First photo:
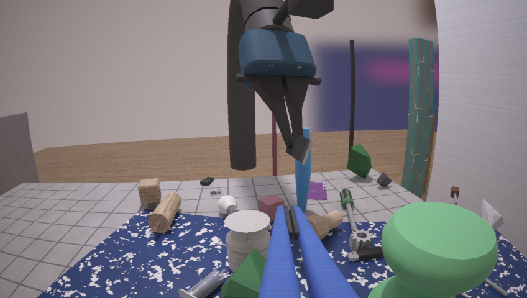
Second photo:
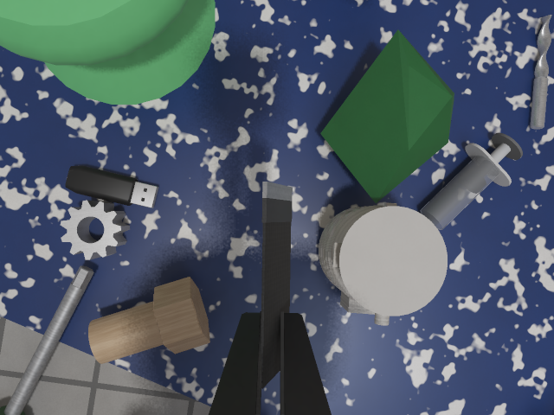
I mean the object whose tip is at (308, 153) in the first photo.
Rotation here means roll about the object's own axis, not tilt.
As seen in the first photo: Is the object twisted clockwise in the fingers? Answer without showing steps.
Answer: Yes

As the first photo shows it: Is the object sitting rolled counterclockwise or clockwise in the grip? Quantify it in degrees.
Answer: 18° clockwise

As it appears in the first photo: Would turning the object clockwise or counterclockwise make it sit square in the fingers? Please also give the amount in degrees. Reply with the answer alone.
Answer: 18° counterclockwise

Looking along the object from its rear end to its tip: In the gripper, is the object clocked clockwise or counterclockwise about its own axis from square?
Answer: Counterclockwise

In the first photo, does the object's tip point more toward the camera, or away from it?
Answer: Toward
